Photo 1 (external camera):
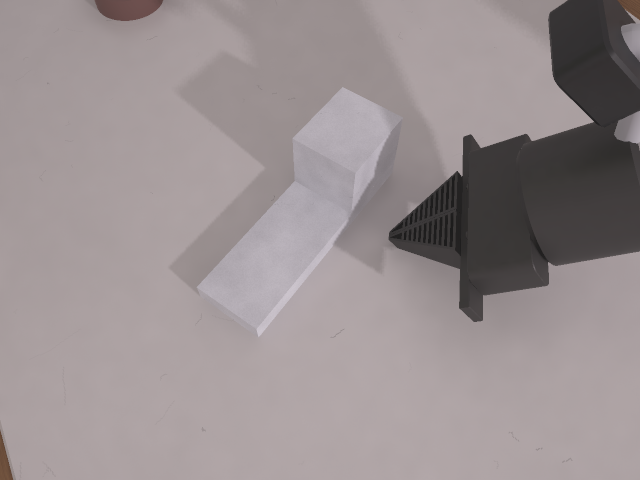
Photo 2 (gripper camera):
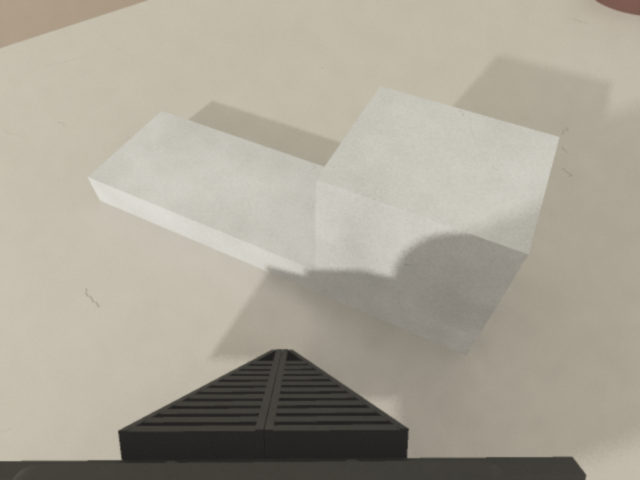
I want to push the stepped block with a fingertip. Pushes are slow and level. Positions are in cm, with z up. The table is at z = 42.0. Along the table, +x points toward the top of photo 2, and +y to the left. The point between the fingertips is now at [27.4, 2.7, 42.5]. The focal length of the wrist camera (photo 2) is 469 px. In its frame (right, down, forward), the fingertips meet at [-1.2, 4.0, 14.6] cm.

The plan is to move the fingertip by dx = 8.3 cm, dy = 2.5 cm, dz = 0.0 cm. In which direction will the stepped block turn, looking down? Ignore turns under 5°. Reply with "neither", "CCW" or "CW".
CW

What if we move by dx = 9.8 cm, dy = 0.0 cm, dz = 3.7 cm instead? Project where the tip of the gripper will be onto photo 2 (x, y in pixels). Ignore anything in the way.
[289, 80]
